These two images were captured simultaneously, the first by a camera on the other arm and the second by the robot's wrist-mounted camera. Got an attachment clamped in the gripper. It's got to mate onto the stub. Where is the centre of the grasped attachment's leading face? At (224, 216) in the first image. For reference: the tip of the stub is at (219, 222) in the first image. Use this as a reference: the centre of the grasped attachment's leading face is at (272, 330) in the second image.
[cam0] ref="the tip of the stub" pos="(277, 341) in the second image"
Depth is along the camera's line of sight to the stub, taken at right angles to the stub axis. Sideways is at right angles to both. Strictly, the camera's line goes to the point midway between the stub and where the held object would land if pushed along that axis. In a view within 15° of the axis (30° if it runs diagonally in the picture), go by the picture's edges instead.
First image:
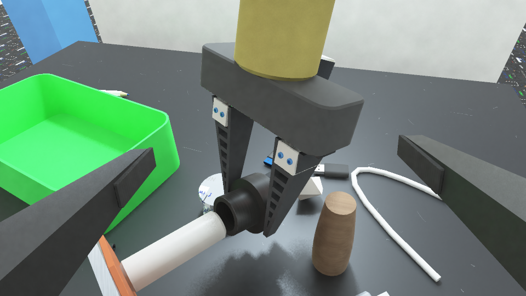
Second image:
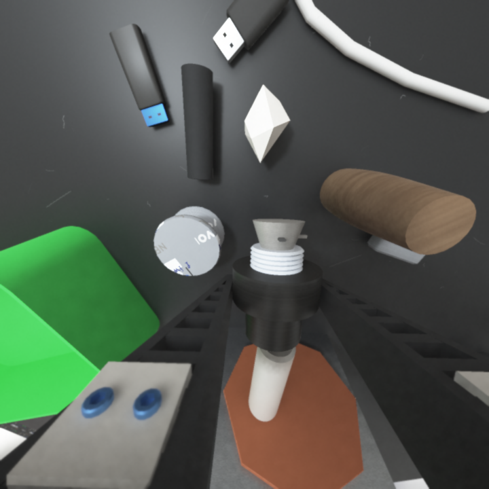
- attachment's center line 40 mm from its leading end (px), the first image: (263, 198)
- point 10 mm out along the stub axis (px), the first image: (230, 216)
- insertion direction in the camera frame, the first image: [-0.79, 0.40, -0.46]
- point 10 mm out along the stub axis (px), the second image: (280, 330)
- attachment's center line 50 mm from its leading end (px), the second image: (276, 247)
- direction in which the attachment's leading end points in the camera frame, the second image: [-0.02, 0.98, 0.21]
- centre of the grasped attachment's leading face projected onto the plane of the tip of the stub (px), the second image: (270, 338)
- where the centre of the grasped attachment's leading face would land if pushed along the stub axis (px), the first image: (217, 221)
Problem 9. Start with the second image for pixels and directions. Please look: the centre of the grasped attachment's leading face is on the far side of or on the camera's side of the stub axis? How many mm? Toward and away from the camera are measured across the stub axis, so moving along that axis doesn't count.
0 mm
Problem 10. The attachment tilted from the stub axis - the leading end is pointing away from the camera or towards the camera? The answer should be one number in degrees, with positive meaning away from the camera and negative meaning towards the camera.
-12
